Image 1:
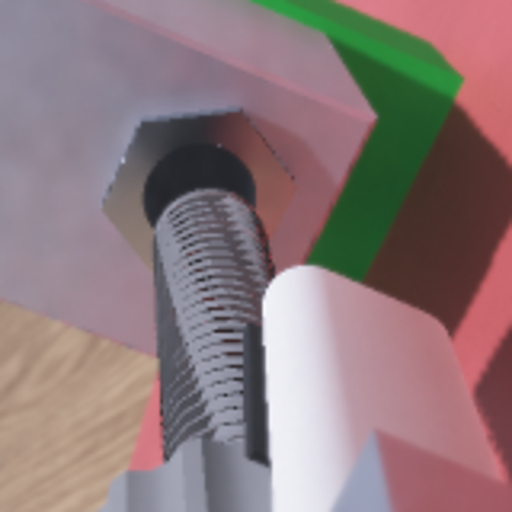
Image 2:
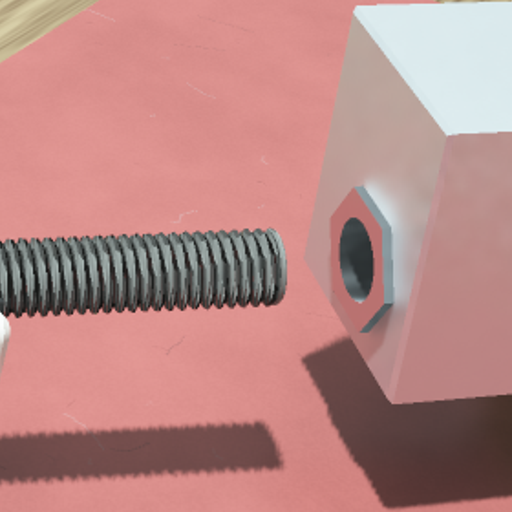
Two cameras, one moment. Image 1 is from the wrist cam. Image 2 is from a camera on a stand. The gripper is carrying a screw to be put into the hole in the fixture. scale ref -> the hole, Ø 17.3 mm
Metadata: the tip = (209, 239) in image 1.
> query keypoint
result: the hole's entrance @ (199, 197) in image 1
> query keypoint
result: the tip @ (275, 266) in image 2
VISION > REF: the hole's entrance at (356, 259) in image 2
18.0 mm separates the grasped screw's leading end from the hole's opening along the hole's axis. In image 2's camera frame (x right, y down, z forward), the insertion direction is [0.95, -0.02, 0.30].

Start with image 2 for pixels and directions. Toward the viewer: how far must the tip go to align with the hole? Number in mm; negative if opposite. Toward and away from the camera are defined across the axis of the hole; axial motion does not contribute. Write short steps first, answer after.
Image 2: tip at (275, 266), hole at (356, 259)
Image 1: tip at (209, 239), hole at (199, 197)
Let g be the gap along the axis, d the offset away from image 2's camera, and s the offset downward in image 2
s ≈ 0.4 mm
In image 2 it looks 16.2 mm out along the axis: 0.92 g + 0.4 d = 16.2
In image 1 it looks 5.8 mm out along the axis: 0.36 g + 0.93 d - 0.06 s = 5.8
Solving: g = 17.9 mm, d = -0.7 mm
Final answer: -0.7

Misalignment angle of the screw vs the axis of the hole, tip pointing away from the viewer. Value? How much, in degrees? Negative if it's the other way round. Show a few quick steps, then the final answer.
If it were straight, the screw would be seen about 68° from end-on
It's seen about 72° from end-on
Its back end leans 72 - 68 = 4° away from the viewer, so its tip points toward the viewer
Final answer: -4

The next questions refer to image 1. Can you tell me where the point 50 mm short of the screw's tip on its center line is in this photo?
(237, 451)

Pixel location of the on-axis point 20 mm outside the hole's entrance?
(208, 249)

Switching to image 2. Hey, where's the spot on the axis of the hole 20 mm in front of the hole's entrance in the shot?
(265, 265)

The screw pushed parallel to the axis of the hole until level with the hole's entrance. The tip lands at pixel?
(357, 261)

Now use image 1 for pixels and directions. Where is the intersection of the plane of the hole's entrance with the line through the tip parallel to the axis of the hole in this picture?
(201, 193)

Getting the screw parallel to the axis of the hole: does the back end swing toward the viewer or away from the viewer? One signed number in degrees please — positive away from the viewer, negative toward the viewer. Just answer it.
-3

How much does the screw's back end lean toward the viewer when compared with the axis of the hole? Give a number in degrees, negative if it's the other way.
-3
